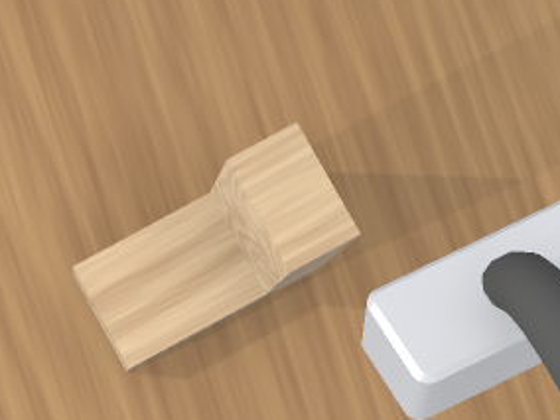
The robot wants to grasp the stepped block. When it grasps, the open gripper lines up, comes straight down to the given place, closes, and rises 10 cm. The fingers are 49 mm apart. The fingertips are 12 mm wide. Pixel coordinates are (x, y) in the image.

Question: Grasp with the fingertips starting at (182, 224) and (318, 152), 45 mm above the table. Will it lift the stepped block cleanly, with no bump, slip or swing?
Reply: Yes
